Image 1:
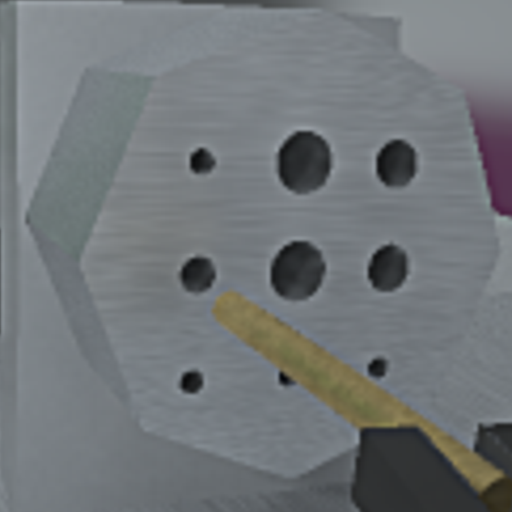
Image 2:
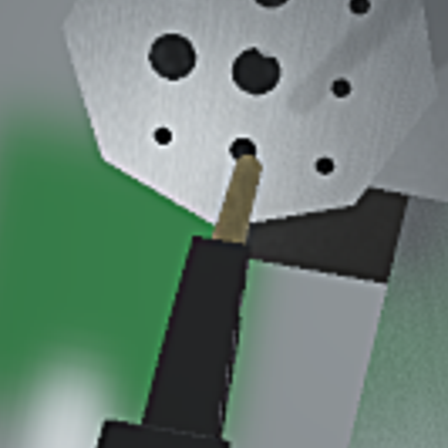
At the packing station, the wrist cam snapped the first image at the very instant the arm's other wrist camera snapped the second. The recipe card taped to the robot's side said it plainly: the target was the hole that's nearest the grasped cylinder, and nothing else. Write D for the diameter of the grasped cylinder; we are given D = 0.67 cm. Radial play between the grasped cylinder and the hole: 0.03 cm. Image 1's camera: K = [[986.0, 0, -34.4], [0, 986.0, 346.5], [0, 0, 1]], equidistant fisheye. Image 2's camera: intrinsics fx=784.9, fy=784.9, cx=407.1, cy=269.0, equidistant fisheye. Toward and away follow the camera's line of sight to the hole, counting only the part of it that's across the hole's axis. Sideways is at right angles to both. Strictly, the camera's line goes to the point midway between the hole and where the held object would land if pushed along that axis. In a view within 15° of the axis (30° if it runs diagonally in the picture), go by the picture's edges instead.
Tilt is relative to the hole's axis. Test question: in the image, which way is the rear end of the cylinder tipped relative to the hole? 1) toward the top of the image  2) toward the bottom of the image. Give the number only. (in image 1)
2
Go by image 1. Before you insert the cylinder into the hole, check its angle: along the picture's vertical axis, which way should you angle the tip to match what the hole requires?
Down
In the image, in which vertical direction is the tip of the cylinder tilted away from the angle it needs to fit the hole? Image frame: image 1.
Up
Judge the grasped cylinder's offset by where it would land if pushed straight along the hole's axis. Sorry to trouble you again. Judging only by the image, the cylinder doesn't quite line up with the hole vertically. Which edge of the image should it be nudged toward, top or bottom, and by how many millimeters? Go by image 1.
Top, 3 mm
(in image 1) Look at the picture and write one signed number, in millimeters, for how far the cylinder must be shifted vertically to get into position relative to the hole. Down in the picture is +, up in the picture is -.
-3 mm
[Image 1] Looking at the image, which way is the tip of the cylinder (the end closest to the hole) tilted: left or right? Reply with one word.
left
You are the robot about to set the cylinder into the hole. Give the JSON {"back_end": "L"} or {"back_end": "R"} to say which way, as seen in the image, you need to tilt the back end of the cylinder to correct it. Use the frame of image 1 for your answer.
{"back_end": "L"}
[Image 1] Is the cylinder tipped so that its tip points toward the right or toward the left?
Its tip points toward the left.
